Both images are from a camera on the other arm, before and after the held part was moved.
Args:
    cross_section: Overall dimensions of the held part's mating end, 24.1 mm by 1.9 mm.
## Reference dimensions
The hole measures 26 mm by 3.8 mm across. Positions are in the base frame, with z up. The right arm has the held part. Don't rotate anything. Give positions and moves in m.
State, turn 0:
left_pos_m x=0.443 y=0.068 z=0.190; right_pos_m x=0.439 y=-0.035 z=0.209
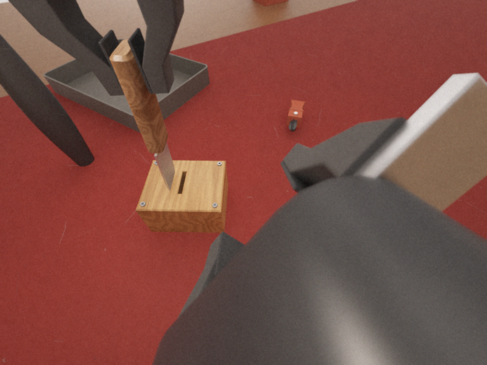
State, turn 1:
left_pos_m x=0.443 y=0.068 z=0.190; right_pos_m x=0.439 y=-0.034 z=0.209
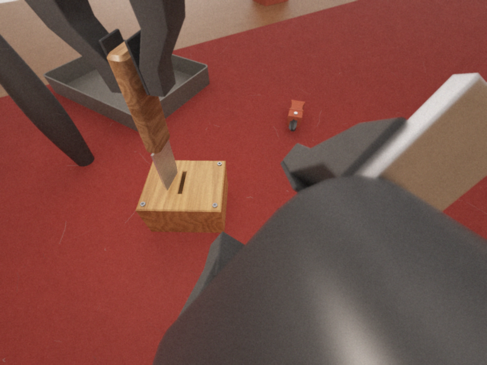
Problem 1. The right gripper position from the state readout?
x=0.439 y=-0.034 z=0.209

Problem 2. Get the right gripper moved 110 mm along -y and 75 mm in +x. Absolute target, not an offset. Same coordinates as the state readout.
x=0.514 y=-0.144 z=0.209
